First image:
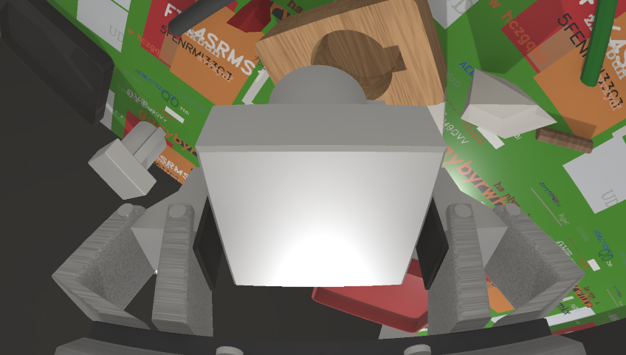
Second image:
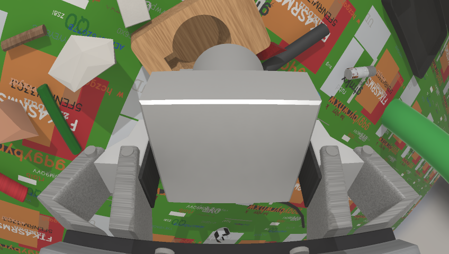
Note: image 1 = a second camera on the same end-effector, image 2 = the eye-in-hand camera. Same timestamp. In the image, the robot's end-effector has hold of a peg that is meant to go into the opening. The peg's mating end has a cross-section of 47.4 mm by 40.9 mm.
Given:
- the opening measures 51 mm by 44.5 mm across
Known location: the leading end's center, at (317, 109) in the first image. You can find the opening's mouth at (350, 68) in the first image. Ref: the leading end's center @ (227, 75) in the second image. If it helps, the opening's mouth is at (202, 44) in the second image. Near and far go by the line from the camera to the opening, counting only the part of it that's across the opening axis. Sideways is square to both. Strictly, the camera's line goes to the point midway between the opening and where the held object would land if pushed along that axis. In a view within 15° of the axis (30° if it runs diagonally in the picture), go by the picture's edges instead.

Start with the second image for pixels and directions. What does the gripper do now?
Swing the peg's tail end 20 deg right and 8 deg up in the image, pivoting on its leading end. Roll it 25 deg counterclockwise, as seen from its tail end. Shift the peg 0.0013 m left and 0.0068 m up in the image. Then guide it straight in.
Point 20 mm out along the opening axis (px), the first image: (339, 88)
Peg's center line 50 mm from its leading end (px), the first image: (319, 194)
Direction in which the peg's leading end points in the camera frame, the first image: [0.00, -0.66, 0.75]
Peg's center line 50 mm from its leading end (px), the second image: (229, 136)
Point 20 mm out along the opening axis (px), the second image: (211, 51)
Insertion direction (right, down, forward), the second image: [-0.34, -0.52, 0.78]
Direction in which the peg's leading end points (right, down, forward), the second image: [0.00, -0.66, 0.75]
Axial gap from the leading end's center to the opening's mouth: 0.0478 m
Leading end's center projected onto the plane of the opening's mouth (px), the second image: (204, 53)
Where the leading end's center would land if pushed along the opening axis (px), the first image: (349, 56)
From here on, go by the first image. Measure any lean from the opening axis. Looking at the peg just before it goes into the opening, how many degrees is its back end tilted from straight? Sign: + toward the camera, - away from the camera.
+15°
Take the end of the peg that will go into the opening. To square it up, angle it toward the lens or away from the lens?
Toward the lens
